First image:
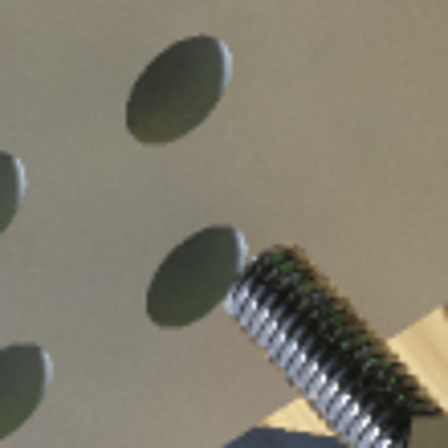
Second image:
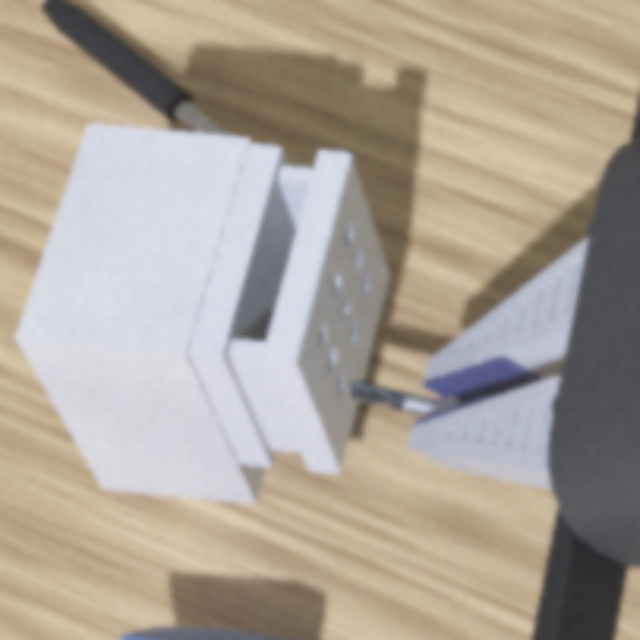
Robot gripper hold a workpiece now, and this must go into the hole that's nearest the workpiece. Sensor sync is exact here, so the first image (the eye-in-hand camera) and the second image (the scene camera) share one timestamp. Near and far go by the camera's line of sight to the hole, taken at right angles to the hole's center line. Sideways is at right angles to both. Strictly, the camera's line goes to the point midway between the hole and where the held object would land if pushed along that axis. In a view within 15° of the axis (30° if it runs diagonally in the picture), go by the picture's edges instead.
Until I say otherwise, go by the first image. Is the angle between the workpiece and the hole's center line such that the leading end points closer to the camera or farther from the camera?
closer
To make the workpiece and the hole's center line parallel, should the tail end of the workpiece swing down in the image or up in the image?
up
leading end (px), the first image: (262, 278)
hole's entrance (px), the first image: (196, 277)
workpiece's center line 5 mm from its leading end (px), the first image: (336, 362)
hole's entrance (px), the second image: (340, 383)
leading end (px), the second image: (352, 389)
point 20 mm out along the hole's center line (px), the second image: (446, 394)
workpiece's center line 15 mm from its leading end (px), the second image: (427, 407)
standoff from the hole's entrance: 1.8 mm
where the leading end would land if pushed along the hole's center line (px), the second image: (342, 388)
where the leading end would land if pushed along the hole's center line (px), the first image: (235, 252)
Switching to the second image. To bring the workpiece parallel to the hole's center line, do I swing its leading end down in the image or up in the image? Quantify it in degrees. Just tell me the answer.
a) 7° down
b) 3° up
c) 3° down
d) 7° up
a
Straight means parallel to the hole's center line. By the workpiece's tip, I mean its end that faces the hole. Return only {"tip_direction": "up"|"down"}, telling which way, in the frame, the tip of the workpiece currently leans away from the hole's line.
{"tip_direction": "up"}
